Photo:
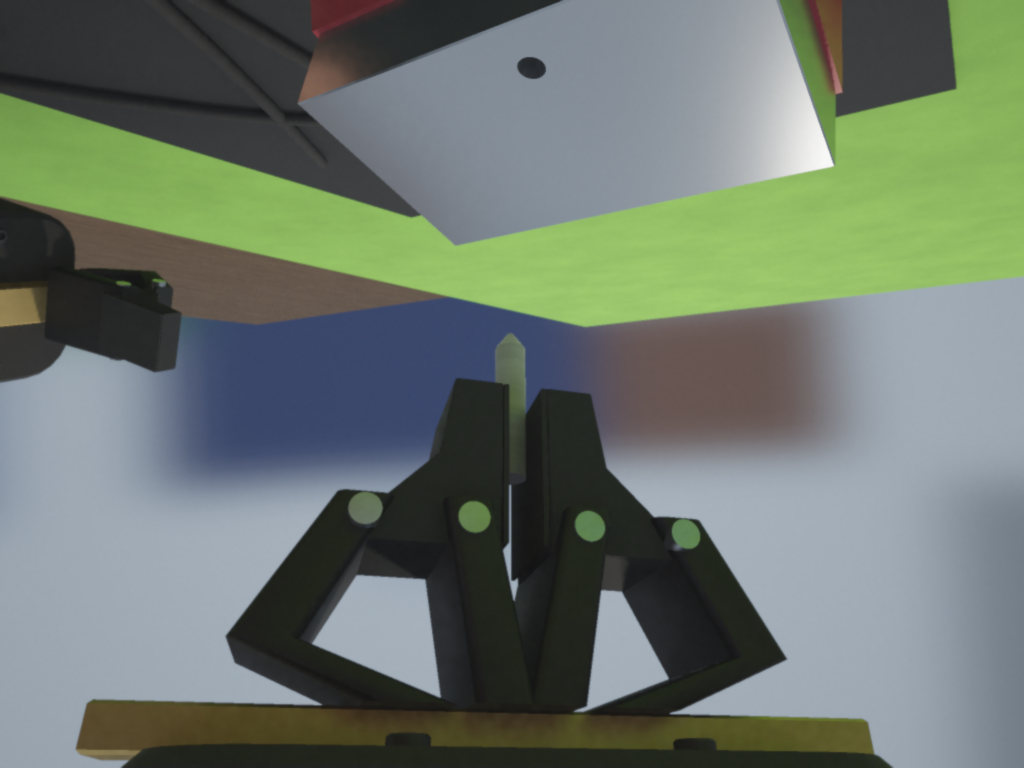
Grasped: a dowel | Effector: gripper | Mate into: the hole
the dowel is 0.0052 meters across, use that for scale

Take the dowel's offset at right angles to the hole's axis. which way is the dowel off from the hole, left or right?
right
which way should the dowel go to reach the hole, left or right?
left
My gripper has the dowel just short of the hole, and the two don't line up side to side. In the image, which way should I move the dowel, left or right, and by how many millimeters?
Left, 4.9 mm
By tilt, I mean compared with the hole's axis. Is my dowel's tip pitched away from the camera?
Yes.
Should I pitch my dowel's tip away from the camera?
No.
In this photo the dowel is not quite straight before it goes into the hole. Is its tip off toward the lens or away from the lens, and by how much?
Away from the lens, 8°
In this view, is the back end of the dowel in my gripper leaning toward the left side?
No
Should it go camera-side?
Yes.
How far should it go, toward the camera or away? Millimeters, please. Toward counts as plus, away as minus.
+0.6 mm
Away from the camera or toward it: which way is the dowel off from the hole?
away
